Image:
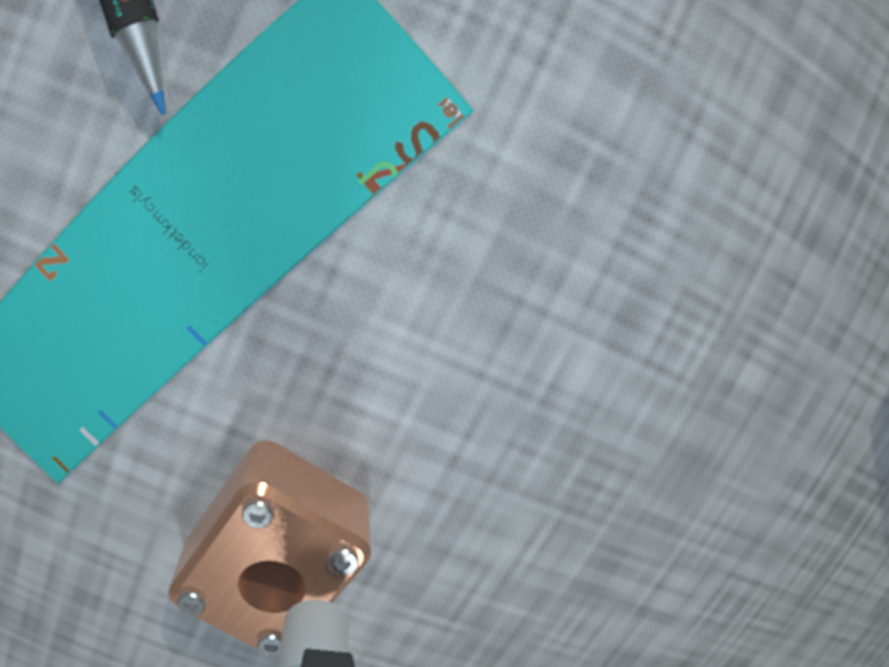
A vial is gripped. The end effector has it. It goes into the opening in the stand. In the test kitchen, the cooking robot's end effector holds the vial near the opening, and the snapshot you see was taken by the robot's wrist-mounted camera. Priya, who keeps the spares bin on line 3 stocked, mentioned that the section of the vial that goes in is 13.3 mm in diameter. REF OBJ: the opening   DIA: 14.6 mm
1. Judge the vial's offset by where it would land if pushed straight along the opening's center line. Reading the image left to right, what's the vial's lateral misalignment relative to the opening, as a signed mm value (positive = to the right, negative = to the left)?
+9.9 mm
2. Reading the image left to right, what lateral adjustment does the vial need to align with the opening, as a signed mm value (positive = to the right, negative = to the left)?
-9.9 mm
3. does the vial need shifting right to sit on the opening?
no
